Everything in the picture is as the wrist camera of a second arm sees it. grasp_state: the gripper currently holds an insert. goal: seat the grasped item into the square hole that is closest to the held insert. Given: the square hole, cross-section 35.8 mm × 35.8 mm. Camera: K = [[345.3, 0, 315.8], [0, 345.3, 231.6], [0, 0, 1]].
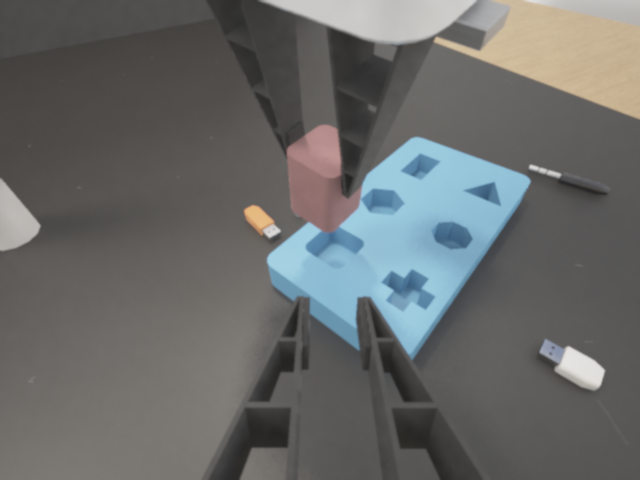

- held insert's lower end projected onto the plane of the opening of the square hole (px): [326, 251]
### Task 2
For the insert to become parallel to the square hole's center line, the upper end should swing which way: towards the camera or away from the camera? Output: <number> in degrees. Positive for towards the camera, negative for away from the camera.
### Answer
-6.5
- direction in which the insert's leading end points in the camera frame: [0.00, 0.61, 0.79]
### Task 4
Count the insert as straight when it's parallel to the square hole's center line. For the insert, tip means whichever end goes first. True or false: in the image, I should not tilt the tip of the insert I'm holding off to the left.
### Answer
True
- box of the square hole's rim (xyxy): [301, 222, 367, 271]
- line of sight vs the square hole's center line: 41.9°
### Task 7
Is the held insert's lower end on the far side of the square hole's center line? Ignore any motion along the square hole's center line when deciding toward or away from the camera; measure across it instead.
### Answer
no
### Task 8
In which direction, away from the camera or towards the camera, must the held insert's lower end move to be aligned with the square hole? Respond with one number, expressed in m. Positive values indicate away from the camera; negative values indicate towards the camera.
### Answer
0.0061
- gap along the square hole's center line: 0.0459 m
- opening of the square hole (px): [334, 245]
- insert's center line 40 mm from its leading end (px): [327, 158]
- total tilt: 6.9°
